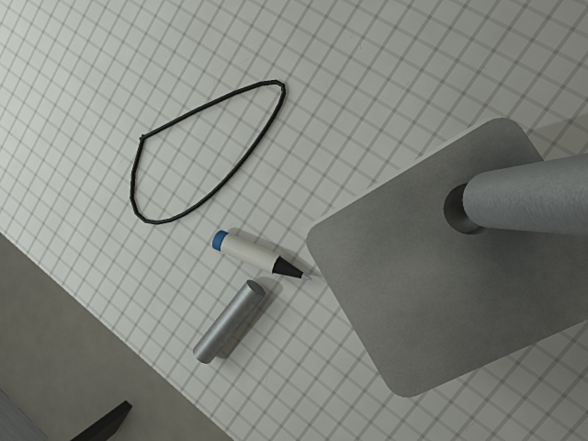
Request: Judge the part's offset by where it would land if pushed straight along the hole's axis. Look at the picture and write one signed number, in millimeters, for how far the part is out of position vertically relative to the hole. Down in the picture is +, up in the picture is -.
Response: -3.0 mm

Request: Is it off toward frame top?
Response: Yes

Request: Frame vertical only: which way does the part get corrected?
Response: Toward the bottom

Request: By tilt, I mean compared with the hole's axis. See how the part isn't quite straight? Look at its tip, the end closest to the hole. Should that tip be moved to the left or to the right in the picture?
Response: Right

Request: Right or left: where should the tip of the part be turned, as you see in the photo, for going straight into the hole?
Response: right

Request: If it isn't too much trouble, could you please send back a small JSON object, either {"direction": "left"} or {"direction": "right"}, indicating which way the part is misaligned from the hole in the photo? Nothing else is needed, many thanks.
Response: {"direction": "right"}

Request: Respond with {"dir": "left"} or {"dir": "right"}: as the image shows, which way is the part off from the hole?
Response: {"dir": "right"}

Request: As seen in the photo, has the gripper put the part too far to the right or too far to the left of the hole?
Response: It has put it too far to the right.
